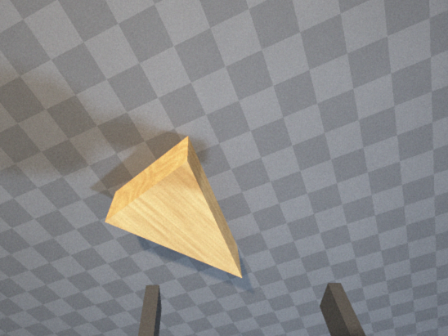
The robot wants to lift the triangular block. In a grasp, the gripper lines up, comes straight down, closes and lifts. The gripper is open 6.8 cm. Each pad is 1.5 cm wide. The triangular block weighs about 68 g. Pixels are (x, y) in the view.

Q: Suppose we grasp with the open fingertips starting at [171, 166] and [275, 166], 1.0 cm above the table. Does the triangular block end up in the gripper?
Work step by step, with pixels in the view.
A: Way in: a finger hits the triangular block at [168, 196].
Answer: No
